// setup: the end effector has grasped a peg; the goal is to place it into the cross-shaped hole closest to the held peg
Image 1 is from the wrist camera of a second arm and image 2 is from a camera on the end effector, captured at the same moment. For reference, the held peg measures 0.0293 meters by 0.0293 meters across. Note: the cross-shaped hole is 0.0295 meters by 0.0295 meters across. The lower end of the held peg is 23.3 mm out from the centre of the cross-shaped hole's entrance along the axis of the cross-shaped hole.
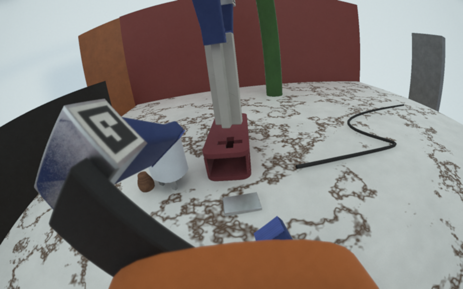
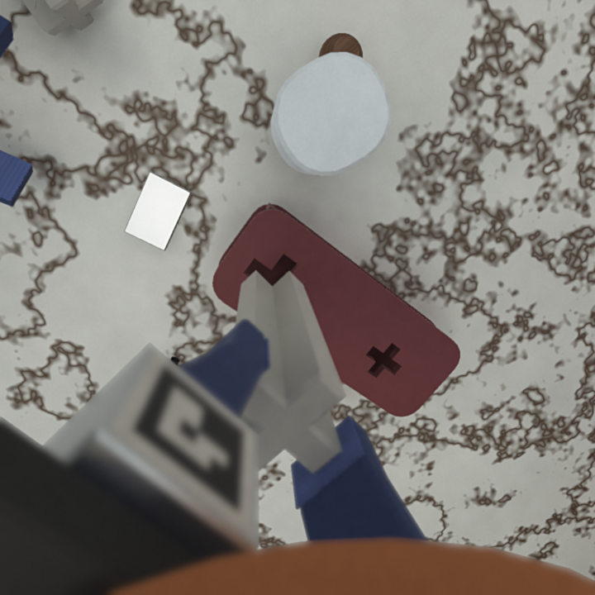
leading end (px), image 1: (229, 123)
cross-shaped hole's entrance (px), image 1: (229, 142)
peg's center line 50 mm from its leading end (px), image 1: (223, 79)
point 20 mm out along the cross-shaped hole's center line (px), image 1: (227, 126)
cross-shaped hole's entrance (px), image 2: (273, 282)
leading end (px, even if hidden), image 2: (272, 299)
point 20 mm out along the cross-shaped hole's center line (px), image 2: (274, 293)
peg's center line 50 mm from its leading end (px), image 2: (276, 343)
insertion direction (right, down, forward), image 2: [-0.09, -0.29, 0.95]
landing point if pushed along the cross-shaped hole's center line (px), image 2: (270, 285)
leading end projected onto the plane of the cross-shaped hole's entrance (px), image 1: (231, 142)
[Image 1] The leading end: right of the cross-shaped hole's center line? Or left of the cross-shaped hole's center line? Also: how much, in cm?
right, 0.20 cm
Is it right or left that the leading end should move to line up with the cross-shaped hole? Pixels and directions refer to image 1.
left
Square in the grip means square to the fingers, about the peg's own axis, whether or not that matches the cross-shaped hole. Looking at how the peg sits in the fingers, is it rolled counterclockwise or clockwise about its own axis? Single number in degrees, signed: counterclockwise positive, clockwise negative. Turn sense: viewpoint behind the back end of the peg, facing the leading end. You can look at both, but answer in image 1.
0.0
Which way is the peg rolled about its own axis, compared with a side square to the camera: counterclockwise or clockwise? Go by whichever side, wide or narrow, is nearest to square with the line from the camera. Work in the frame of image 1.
clockwise
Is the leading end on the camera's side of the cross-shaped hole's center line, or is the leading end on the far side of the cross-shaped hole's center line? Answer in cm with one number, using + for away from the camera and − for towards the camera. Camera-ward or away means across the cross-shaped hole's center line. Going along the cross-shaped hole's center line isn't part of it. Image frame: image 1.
-0.03
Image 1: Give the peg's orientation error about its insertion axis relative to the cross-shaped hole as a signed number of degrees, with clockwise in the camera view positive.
9.8°
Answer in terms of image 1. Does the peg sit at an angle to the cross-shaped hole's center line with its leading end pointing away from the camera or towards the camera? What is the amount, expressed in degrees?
0.0 degrees
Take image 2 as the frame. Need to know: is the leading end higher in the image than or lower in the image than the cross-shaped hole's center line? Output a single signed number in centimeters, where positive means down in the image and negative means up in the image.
0.16
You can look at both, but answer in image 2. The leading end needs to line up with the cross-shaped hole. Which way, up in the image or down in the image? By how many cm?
up, 0.16 cm
